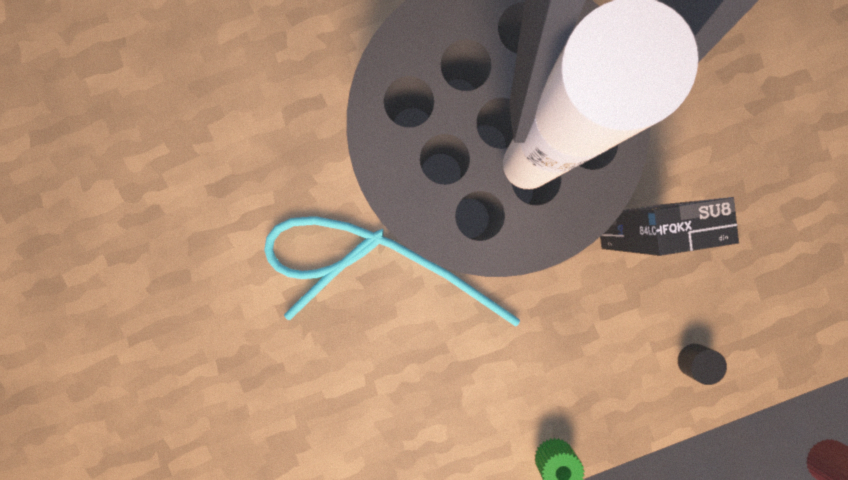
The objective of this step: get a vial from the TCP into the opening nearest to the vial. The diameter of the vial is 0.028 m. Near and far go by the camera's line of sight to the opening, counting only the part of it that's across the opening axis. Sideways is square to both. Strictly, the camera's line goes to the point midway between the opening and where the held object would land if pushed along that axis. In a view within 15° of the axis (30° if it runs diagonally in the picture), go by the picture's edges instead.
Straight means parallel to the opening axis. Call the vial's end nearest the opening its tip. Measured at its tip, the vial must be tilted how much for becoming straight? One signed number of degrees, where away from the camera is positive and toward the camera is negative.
-5.4°
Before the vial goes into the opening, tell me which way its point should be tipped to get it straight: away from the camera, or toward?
Toward
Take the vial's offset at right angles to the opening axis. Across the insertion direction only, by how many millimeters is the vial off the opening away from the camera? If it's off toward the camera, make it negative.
-2.2 mm
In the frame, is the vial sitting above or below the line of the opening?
Above
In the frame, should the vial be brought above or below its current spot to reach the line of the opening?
Below
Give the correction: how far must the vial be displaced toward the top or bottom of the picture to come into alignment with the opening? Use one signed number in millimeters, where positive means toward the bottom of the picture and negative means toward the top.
+10.5 mm
